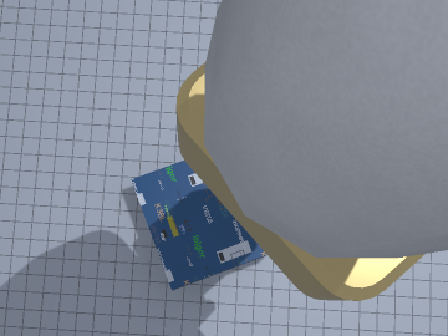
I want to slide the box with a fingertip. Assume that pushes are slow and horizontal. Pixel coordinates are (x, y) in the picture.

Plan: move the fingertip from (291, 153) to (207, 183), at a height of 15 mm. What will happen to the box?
It slides, and turns counterclockwise by about 25° (seen from above).

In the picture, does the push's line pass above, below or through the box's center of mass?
Above it

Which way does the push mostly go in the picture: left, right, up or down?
left
